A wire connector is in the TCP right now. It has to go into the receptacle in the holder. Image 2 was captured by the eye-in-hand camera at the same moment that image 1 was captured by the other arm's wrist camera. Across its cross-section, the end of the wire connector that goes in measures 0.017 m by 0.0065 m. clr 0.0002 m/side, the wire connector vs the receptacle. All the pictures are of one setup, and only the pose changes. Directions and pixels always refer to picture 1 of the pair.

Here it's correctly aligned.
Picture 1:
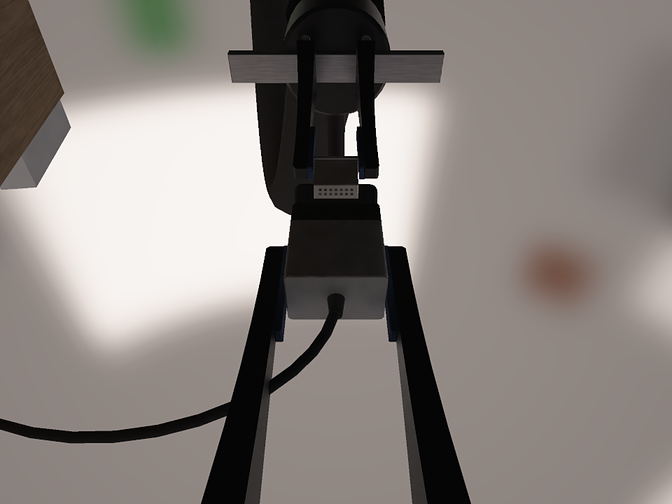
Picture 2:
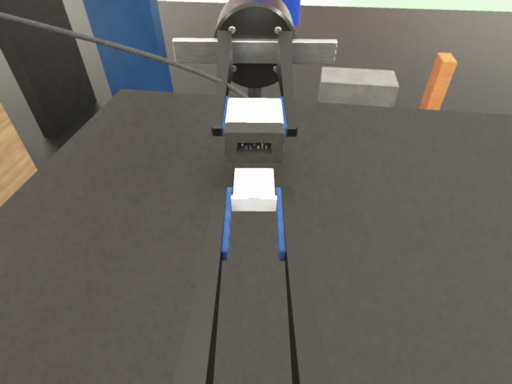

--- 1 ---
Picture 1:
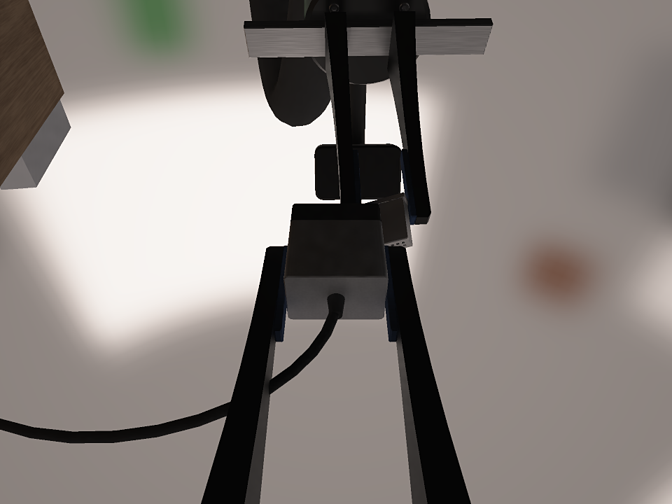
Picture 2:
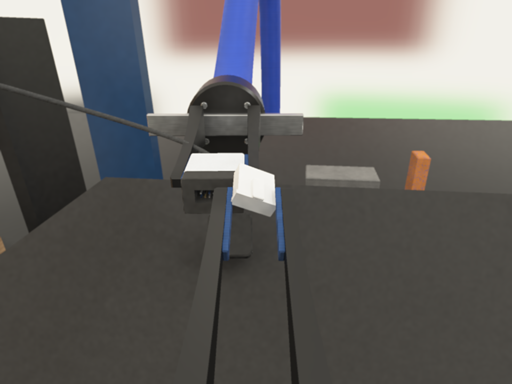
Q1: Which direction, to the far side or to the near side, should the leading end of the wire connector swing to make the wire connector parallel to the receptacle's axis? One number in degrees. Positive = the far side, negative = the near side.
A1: -17
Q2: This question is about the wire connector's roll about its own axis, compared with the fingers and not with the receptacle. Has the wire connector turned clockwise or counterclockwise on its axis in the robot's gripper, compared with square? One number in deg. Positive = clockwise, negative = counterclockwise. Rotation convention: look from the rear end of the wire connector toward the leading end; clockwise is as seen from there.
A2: 24
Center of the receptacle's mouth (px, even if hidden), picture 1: x=336, y=224
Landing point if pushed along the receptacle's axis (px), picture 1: x=388, y=250
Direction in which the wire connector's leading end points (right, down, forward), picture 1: [0.03, 0.86, -0.52]

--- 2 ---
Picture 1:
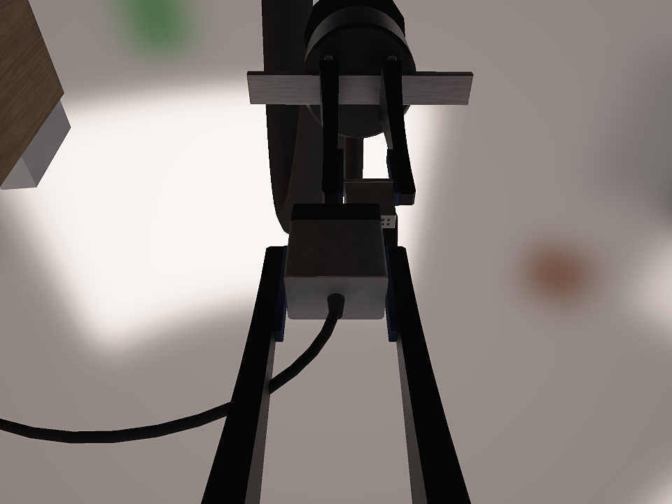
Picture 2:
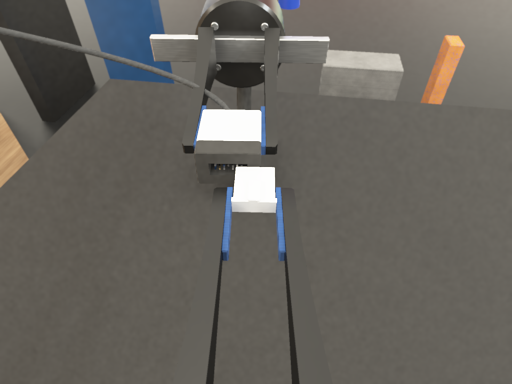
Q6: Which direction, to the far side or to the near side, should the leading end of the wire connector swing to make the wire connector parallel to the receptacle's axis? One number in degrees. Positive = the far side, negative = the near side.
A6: -4
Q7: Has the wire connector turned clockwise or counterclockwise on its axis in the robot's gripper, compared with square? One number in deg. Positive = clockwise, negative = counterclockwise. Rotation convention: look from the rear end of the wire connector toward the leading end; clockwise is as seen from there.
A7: 0
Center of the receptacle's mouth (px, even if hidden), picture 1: x=336, y=224
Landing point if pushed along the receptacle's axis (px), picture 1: x=371, y=222
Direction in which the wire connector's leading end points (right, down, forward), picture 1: [0.01, 0.72, -0.70]

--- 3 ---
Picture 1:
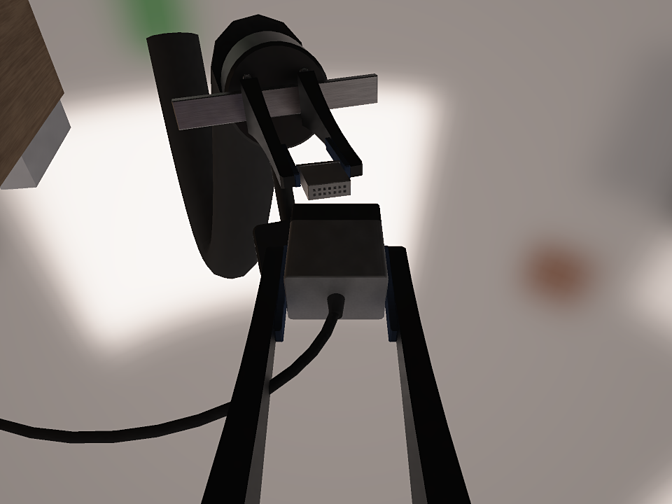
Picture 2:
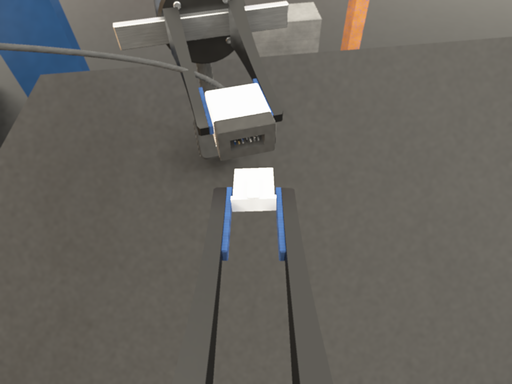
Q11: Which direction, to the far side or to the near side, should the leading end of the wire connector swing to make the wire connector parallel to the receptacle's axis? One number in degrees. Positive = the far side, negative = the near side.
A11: 9
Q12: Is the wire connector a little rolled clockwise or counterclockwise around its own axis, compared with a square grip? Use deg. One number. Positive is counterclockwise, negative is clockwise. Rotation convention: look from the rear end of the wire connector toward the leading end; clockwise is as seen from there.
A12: 3
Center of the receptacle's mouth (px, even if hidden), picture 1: x=336, y=224
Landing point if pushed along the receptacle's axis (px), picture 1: x=329, y=226
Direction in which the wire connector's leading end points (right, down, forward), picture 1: [0.25, 0.54, -0.81]

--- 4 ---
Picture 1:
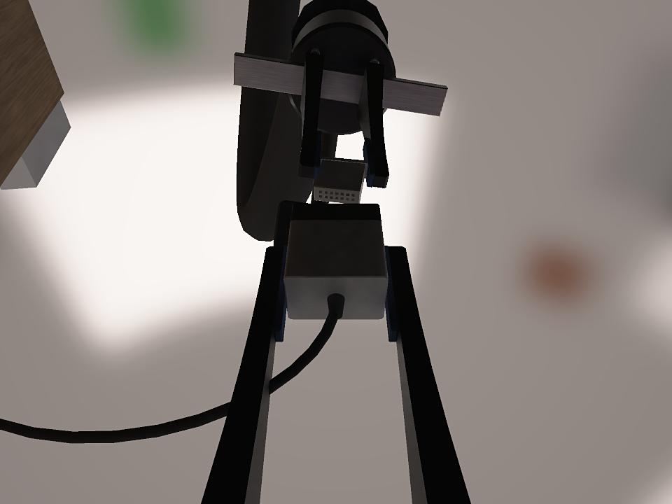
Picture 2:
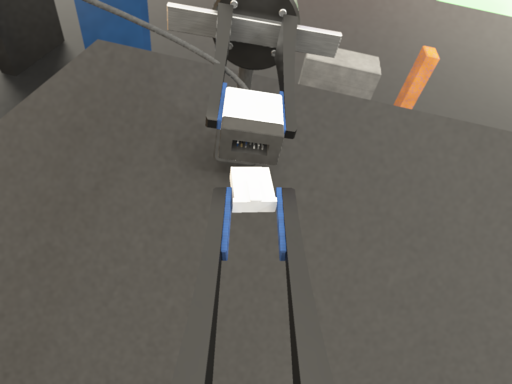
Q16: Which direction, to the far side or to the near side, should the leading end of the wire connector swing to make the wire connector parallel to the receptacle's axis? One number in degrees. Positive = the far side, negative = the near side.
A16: 0
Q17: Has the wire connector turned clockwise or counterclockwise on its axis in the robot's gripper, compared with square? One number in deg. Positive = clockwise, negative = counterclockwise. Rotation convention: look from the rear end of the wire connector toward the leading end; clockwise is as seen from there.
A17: 8
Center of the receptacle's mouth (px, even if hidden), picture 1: x=336, y=224
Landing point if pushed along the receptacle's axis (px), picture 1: x=336, y=218
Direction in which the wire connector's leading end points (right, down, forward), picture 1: [-0.15, 0.67, -0.73]
